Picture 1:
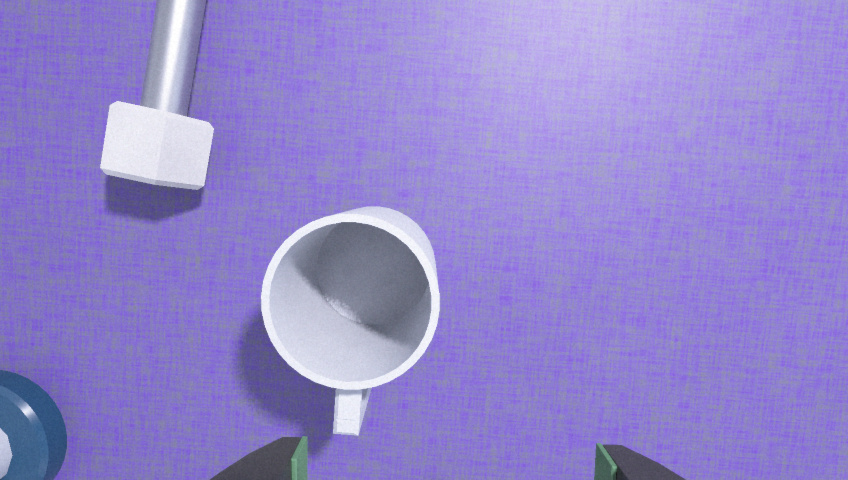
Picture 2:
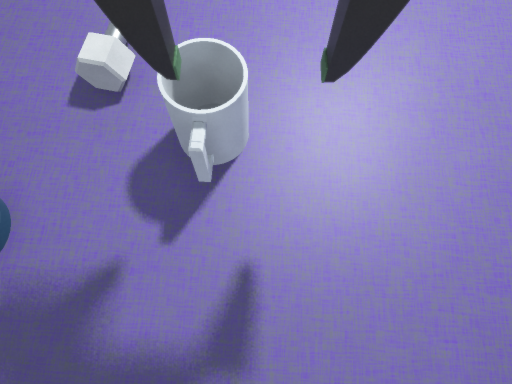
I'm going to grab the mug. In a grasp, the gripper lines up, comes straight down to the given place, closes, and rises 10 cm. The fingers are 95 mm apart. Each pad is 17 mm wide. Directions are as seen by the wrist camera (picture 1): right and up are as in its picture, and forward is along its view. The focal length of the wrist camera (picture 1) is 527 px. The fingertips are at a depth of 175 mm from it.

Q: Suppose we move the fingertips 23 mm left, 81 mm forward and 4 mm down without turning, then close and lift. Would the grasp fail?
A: No

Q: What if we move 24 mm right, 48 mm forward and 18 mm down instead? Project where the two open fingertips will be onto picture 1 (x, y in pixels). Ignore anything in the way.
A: (388, 454) and (613, 459)

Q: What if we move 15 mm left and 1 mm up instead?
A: (263, 455) and (549, 462)
